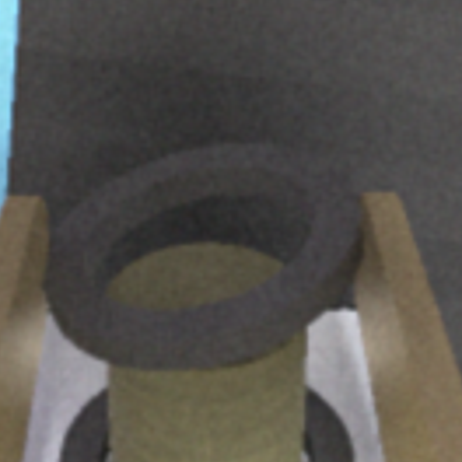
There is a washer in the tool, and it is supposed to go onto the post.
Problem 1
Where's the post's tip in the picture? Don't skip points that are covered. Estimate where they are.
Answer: (206, 302)
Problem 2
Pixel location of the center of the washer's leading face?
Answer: (206, 261)
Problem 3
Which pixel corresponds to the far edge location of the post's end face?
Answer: (205, 243)
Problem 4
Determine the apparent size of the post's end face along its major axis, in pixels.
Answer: 206 px
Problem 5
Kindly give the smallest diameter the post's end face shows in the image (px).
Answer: 126 px
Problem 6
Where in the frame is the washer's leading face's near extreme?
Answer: (207, 369)
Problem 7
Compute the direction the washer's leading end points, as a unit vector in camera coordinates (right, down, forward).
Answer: [0.22, 0.84, 0.50]
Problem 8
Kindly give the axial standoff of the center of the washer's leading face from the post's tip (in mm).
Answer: 4.3 mm
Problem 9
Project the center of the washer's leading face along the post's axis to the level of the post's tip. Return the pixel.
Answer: (206, 290)
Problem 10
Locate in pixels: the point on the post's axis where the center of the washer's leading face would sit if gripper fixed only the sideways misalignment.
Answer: (205, 272)
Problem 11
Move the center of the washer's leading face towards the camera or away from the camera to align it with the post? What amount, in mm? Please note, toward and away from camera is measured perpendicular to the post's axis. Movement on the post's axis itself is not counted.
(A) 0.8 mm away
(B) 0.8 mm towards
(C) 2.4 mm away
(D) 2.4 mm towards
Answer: D
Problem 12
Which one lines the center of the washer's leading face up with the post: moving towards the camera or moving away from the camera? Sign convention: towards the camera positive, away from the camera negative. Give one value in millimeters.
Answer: 2.4
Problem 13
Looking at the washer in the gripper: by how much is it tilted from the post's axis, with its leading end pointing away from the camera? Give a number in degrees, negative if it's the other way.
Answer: 1
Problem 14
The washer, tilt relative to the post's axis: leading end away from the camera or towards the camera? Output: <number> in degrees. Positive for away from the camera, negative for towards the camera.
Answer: 1
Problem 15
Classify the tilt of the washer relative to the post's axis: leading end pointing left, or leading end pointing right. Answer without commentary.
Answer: right
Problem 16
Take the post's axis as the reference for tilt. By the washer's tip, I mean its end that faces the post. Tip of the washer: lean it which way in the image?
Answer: Left
